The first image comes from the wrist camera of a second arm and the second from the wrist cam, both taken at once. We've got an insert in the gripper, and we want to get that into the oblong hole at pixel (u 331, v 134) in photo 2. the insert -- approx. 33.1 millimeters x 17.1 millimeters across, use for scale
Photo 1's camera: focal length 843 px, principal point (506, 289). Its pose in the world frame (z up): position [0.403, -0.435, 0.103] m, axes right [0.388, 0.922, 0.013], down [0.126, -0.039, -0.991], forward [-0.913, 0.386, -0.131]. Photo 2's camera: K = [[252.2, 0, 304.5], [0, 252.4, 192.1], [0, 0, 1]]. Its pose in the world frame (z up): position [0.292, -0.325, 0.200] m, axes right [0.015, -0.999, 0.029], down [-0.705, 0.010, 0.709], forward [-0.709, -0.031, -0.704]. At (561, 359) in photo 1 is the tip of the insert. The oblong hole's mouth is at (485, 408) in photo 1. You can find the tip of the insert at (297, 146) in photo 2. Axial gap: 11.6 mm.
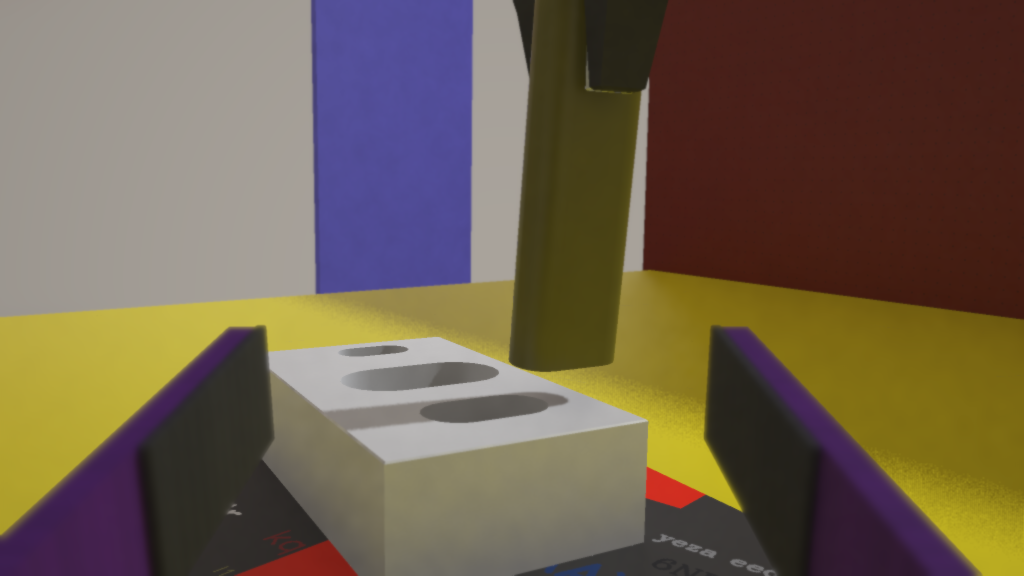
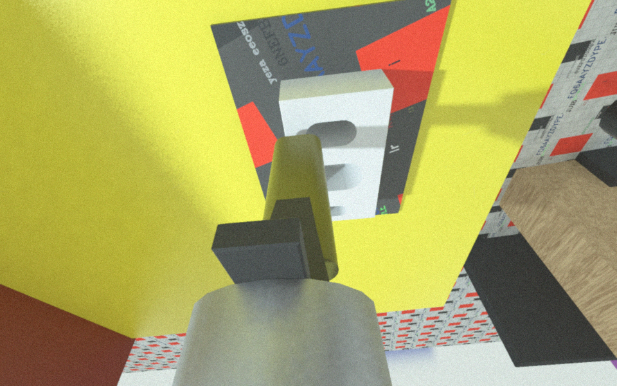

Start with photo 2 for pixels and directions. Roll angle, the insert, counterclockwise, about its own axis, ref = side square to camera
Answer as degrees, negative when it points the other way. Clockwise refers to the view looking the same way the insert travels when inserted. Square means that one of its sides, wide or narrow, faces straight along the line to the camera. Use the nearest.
+7.6
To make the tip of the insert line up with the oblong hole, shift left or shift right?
right
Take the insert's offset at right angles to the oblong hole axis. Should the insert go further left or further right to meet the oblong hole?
right
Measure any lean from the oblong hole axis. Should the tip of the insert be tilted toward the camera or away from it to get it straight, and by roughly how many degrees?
Toward the camera, 6.5°
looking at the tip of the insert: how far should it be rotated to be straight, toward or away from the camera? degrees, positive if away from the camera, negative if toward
-6.5°
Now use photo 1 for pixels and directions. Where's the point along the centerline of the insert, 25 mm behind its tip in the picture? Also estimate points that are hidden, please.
(569, 275)
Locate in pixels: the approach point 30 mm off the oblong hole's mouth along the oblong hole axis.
(486, 301)
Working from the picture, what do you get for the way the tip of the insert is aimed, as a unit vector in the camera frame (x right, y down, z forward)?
[-0.07, 0.97, 0.23]
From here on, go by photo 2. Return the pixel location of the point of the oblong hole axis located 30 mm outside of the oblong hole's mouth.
(335, 159)
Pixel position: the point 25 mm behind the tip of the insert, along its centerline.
(297, 165)
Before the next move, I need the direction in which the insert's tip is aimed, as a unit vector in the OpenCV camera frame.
[-0.02, -0.63, 0.78]
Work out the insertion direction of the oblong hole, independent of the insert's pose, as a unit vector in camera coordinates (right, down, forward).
[-0.03, -0.71, 0.70]
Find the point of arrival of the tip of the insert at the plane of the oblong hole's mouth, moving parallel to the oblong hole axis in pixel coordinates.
(297, 137)
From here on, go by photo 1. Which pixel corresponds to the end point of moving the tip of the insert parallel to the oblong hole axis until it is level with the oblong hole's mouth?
(561, 398)
